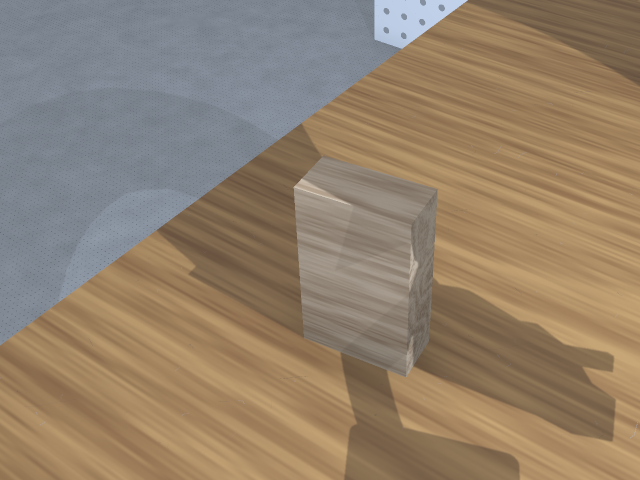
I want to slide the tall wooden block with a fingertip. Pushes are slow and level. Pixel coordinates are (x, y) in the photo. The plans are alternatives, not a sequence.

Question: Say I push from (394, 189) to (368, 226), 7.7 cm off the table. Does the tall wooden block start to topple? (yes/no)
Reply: yes

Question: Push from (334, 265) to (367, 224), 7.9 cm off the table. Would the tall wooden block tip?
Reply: Yes.
